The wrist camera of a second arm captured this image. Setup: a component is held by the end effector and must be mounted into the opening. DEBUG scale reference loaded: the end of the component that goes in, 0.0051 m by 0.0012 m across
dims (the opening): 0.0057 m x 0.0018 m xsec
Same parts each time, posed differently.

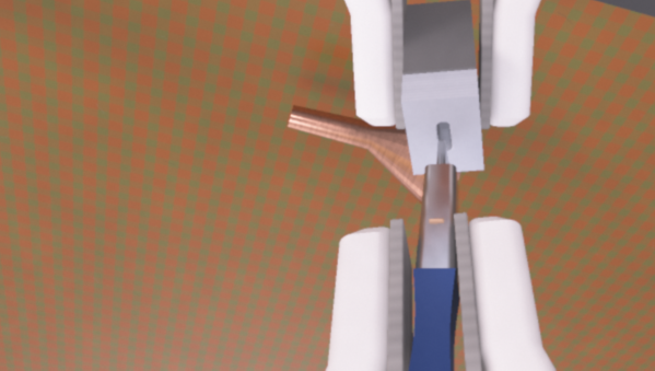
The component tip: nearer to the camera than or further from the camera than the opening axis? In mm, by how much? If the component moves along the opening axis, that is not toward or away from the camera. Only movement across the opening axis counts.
0.0 mm
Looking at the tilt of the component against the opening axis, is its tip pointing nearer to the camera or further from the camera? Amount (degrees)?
Nearer, 7°
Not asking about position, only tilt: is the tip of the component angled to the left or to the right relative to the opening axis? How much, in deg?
Right, 3°
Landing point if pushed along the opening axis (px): (443, 137)

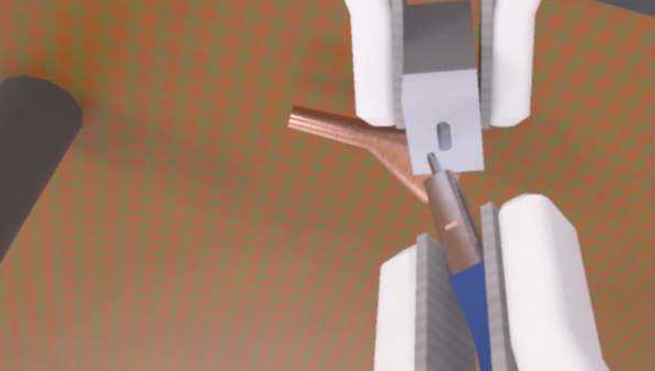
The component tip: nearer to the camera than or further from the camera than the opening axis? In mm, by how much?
Further, 1.0 mm
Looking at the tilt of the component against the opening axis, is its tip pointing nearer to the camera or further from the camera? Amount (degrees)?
0°
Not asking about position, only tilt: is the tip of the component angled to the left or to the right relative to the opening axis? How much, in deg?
Left, 14°
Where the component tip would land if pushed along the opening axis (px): (435, 142)

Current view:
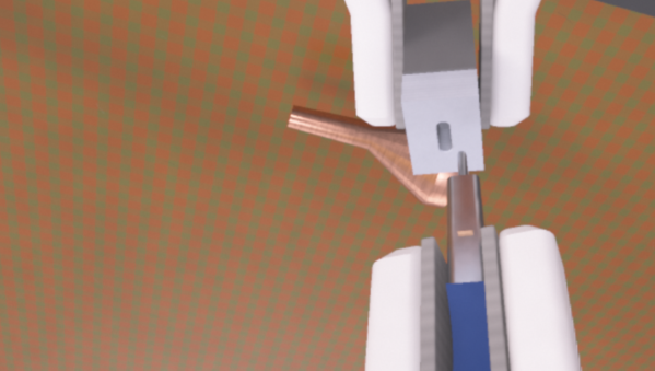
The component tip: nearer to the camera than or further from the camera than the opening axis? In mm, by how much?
Nearer, 1.6 mm
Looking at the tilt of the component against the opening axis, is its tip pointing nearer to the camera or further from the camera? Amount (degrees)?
Nearer, 3°
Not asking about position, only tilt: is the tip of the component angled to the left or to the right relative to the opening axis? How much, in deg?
0°
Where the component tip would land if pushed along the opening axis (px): (461, 128)

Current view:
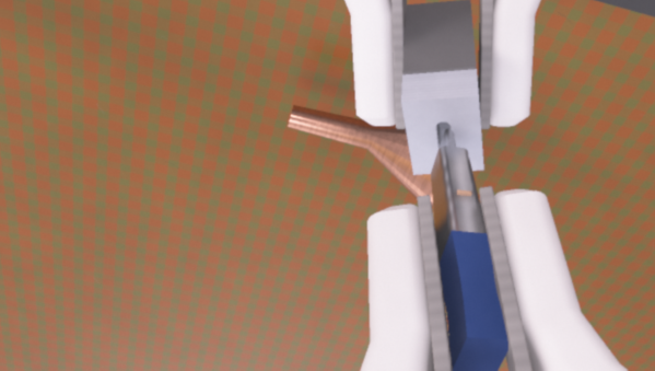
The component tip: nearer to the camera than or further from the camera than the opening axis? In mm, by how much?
Further, 0.2 mm
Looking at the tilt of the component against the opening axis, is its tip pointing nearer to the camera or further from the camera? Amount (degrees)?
Further, 3°
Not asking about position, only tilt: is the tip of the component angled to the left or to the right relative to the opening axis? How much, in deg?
Left, 5°
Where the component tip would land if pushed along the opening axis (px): (445, 138)

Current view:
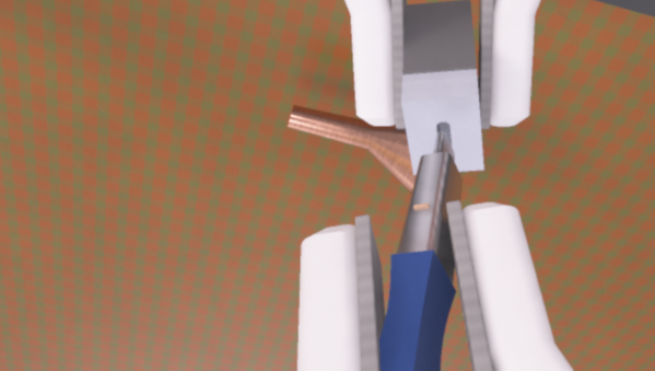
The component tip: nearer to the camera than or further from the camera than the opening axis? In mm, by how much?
Nearer, 4.0 mm
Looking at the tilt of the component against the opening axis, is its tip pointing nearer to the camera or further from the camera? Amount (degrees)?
0°
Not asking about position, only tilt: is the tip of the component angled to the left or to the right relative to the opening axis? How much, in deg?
Right, 8°
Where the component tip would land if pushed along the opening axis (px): (445, 116)

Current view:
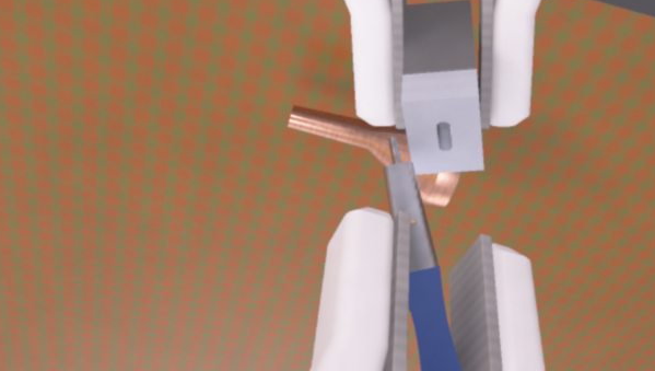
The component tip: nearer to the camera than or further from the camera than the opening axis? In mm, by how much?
Further, 1.0 mm
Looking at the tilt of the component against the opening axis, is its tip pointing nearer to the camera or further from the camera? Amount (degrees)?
Nearer, 13°
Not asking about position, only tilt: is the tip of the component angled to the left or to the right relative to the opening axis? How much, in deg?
Left, 12°
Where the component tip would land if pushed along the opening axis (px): (393, 141)

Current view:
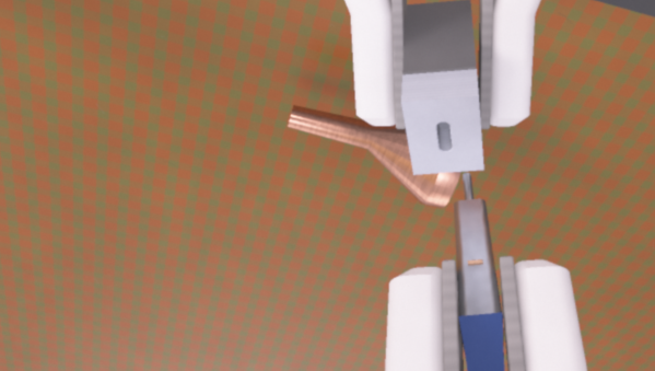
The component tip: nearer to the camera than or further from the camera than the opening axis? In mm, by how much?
Further, 1.2 mm
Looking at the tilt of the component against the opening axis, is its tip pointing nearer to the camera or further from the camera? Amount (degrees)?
Nearer, 8°
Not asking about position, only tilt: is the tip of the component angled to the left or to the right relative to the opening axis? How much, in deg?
Left, 2°
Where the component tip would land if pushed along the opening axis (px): (465, 142)

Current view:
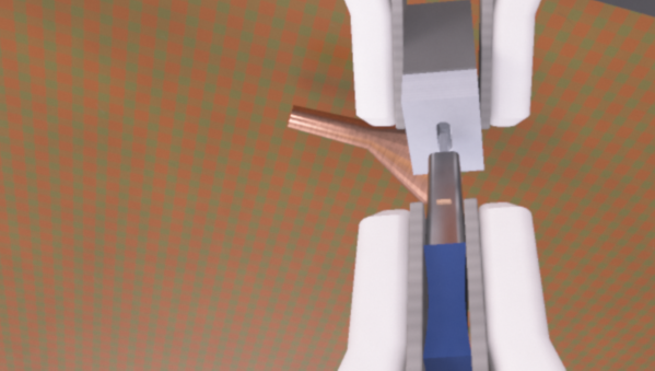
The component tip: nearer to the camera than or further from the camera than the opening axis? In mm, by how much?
0.0 mm
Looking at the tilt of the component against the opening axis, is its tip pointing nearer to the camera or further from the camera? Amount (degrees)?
0°
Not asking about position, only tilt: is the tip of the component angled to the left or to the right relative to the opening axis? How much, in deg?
0°
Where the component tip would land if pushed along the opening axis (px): (444, 137)
